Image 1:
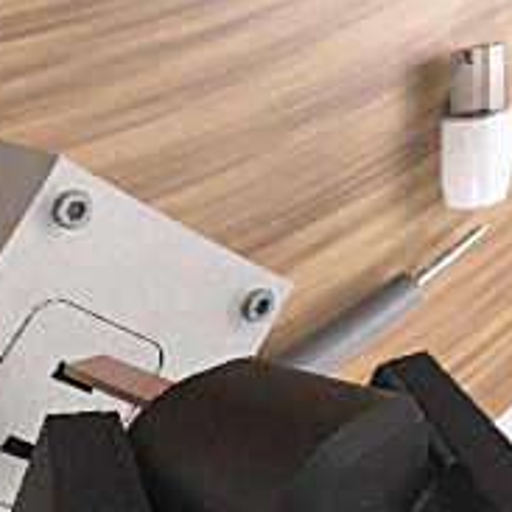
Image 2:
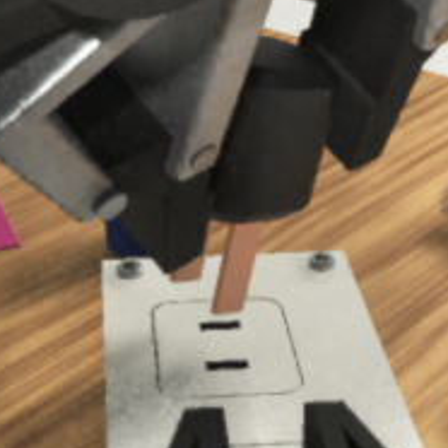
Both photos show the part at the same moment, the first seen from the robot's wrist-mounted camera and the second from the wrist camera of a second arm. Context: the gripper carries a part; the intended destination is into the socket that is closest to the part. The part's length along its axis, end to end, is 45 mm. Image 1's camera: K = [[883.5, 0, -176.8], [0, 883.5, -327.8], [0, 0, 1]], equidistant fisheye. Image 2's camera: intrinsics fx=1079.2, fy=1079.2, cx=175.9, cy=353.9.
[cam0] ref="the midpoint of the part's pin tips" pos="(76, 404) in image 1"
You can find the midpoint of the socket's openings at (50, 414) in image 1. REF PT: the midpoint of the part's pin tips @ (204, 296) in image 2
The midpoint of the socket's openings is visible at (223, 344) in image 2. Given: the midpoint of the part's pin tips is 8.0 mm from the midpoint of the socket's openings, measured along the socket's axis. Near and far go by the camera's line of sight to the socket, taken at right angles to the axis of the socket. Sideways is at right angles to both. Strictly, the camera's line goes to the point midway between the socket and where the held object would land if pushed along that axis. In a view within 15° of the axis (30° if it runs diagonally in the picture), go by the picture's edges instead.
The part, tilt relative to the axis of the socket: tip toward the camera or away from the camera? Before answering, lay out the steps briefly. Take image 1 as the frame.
If it were straight, the part would be seen about 37° from end-on
It's seen about 47° from end-on
Its tail end leans 47 - 37 = 10° away from the camera, so its tip points toward the camera
=> toward

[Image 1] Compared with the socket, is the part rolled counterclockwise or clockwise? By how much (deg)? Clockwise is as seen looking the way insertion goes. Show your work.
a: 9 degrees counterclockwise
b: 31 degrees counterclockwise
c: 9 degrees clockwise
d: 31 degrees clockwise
Across its tip, its midline runs from (69, 449) to (82, 357)
Matched to the socket, that would run from (48, 450) to (103, 358)
So it's rolled about 31° counterclockwise
=> b

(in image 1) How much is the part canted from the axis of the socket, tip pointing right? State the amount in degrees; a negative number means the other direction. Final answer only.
-7

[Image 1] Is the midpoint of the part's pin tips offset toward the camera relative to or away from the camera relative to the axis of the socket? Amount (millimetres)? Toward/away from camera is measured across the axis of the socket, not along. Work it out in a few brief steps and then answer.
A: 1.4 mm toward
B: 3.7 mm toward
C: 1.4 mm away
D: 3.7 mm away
Image 1: tip at (76, 404), socket at (50, 414)
Image 2: tip at (204, 296), socket at (223, 344)
Let g be the gap along the axis, d the offset away from image 1's camera, and s the offset to the right in image 1
s ≈ 3.1 mm
In image 1 it looks 1.6 mm out along the axis: 0.59 g + 0.81 d - 0.02 s = 1.6
In image 2 it looks 8.5 mm out along the axis: 0.83 g - 0.05 d + 0.56 s = 8.5
Solving: g = 7.9 mm, d = -3.7 mm
=> B
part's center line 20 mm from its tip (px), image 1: (187, 455)
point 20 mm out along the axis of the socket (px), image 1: (122, 470)
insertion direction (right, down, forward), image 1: [-0.20, 0.37, 0.91]
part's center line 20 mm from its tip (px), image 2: (227, 192)
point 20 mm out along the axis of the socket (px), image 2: (225, 247)
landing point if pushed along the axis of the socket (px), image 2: (204, 333)
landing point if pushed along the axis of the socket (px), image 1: (49, 385)

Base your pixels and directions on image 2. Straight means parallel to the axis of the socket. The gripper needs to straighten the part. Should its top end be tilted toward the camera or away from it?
toward

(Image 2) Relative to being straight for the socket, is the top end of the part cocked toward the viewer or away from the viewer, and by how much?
Away from the viewer, 6°
